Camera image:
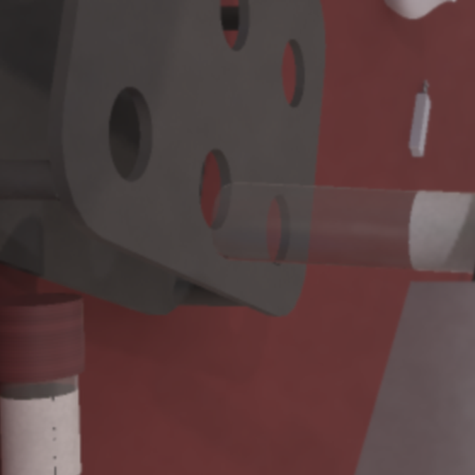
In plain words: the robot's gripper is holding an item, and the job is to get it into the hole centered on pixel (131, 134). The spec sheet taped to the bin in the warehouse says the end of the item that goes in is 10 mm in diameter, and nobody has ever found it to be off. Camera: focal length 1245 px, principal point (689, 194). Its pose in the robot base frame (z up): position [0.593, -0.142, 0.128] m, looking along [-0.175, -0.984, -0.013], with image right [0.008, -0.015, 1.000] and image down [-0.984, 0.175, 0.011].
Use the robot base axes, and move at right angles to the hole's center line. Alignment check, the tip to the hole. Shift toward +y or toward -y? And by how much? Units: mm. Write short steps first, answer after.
Move toward the bottom of the picture ≈ -11.2 mm, along [-0.99, 0.17, 0.00]
Move further from the camera ≈ 9.5 mm, along [-0.17, -0.99, 0.00]
y: -11.2 × 0.17 + 9.5 × -0.99 = -11.3 mm
Answer: -y, 11.3 mm

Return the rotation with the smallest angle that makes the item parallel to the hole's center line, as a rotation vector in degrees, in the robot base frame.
[0, 2, 0]

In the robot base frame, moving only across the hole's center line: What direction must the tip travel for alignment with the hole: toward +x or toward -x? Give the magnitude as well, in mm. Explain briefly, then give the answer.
Move toward the bottom of the picture ≈ -11.2 mm, along [-0.99, 0.17, 0.00]
Move further from the camera ≈ 9.5 mm, along [-0.17, -0.99, 0.00]
x: -11.2 × -0.99 + 9.5 × -0.17 = 9.5 mm
Answer: +x, 9.5 mm

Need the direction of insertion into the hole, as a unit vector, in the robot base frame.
[0.00, 0.00, -1.00]

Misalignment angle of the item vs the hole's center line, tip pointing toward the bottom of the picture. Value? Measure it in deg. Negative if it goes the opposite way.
-2

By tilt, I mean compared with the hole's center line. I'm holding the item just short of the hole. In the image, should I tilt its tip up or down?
Down

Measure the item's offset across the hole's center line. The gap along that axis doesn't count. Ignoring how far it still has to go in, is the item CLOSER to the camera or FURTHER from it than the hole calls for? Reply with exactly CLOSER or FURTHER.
CLOSER

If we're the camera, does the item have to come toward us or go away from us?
away from us

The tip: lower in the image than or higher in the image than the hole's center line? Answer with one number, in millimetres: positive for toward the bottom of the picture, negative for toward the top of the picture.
11.2

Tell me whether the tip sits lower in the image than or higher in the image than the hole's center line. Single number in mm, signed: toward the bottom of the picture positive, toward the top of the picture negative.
11.2

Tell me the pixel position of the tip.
(225, 220)

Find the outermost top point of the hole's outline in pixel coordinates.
(131, 86)

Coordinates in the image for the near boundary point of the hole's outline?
(108, 132)

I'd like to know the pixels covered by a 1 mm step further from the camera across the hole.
3.4

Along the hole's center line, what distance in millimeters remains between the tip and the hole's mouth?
16.5 mm

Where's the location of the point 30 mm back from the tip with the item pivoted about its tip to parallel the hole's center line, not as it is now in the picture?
(459, 223)

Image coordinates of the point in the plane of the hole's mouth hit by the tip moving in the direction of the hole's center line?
(96, 219)

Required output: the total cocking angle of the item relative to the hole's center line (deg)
2 degrees
